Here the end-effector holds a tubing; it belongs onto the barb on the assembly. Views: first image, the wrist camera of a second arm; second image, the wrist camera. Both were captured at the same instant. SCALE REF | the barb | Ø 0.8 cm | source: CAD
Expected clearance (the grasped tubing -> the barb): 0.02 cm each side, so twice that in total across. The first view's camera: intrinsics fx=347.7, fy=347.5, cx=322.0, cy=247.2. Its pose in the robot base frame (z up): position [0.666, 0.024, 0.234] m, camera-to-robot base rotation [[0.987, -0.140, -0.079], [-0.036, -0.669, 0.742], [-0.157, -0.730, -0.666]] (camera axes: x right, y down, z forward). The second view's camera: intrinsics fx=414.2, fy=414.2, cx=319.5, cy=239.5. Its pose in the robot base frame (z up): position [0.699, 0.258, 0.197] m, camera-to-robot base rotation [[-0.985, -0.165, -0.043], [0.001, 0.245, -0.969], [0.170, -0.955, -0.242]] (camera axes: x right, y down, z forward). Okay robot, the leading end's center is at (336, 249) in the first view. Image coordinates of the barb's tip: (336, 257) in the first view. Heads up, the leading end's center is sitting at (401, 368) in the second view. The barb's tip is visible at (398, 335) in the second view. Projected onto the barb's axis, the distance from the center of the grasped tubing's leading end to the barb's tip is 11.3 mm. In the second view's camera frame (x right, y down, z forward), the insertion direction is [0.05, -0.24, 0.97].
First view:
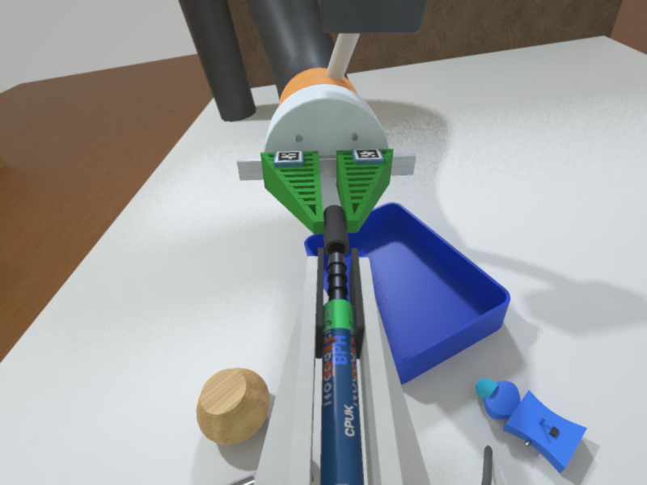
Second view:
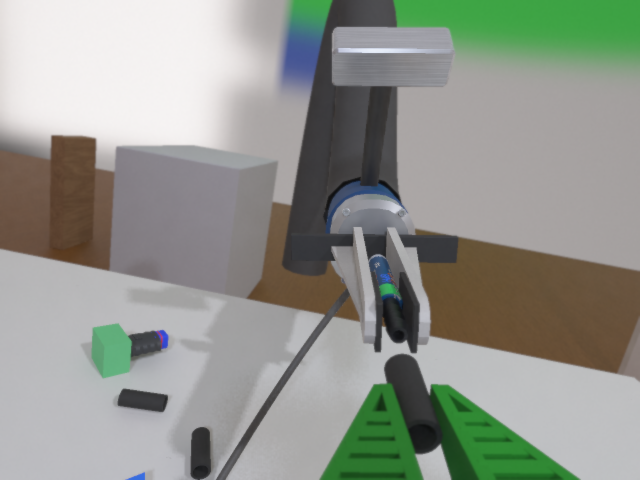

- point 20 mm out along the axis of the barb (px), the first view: (336, 227)
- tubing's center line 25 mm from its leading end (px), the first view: (334, 218)
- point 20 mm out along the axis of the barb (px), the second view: (407, 366)
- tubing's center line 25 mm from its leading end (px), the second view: (417, 424)
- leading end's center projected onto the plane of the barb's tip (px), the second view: (396, 350)
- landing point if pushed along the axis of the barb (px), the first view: (337, 267)
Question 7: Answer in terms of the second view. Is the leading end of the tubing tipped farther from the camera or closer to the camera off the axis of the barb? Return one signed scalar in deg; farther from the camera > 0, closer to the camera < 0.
-5
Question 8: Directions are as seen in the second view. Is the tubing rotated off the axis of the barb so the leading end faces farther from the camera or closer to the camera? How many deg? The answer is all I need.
closer, 5°
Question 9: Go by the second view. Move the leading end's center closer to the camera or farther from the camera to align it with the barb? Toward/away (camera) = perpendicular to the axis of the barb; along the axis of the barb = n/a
closer
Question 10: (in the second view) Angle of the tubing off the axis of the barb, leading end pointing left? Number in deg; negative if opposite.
+1
